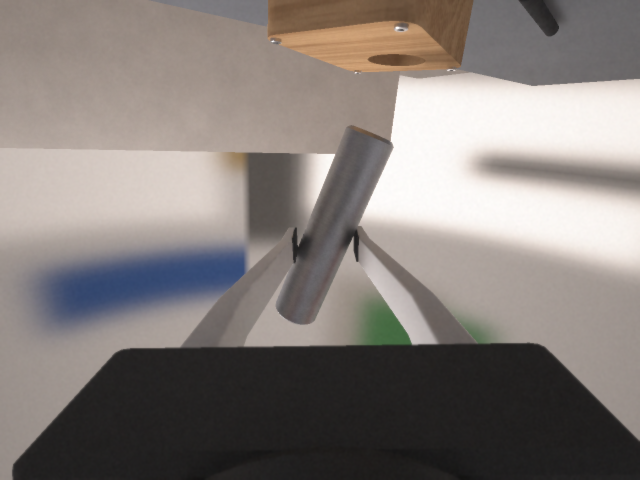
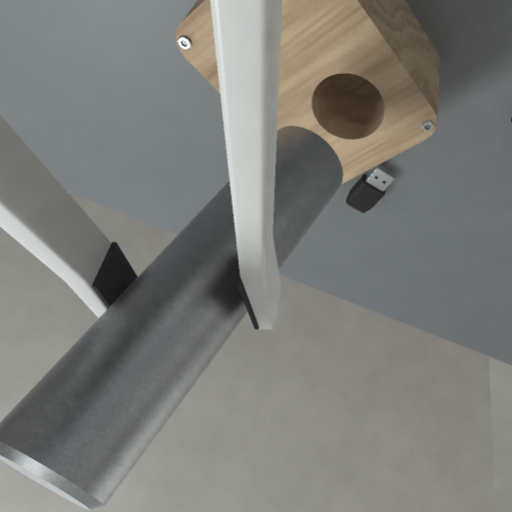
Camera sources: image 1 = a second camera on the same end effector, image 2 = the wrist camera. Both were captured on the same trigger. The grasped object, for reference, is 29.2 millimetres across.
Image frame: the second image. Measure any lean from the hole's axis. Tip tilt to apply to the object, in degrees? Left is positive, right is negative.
+17.1°
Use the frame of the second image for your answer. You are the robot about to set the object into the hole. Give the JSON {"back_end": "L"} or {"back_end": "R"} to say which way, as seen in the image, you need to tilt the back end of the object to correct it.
{"back_end": "R"}
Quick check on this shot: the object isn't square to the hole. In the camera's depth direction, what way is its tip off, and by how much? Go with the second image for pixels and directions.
Toward the camera, 5.6°
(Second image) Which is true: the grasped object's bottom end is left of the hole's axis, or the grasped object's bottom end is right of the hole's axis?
Left
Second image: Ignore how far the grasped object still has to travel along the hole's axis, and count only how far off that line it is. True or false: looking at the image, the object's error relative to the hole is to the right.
False
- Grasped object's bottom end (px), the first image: x=371, y=133
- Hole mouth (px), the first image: x=396, y=60
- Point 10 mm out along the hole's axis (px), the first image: x=393, y=81
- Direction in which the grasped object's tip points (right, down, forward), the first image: [0.37, -0.88, -0.31]
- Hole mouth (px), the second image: x=348, y=108
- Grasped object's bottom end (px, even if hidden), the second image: x=308, y=159
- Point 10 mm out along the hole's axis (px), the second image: x=344, y=122
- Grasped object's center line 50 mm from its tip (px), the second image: x=230, y=253
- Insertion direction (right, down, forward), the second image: [0.10, -0.77, 0.63]
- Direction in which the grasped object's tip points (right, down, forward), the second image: [0.40, -0.71, 0.57]
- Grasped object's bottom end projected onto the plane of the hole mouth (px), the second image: x=325, y=102
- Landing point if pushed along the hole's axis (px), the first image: x=380, y=58
